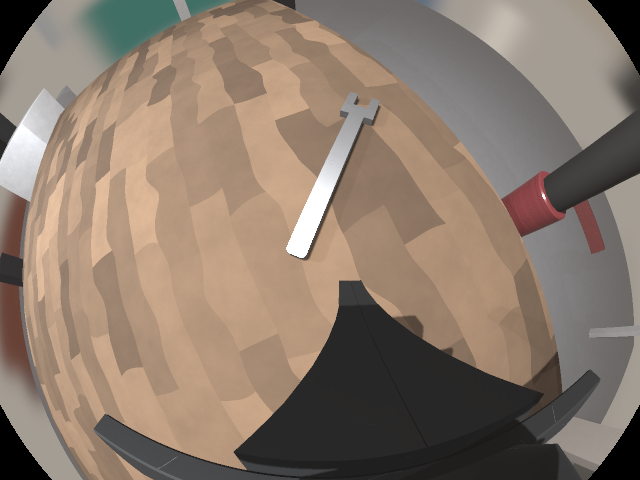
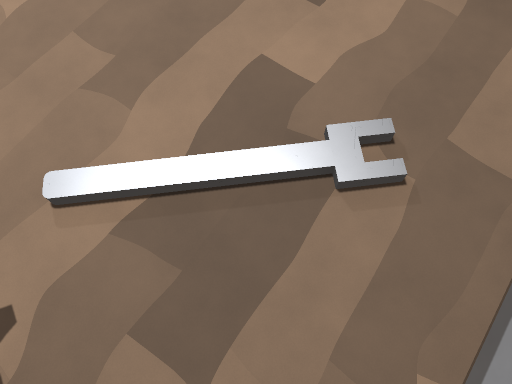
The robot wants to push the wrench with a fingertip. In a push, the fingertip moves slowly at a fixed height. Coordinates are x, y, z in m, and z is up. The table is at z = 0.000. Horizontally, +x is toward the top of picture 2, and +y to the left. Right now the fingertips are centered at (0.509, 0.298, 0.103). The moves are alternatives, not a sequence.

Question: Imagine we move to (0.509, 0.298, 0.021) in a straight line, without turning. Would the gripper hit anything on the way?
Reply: No.

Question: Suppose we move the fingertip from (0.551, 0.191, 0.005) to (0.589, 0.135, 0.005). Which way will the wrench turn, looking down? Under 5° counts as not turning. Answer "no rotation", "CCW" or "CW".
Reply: no rotation

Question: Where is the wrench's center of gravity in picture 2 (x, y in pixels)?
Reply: (240, 167)
